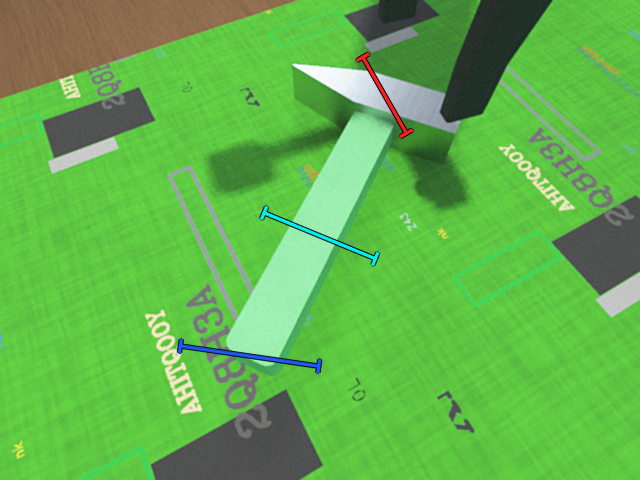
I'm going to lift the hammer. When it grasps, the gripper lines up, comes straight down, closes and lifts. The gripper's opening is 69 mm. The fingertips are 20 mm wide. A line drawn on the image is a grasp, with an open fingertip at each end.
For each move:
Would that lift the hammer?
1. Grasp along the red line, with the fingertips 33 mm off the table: No
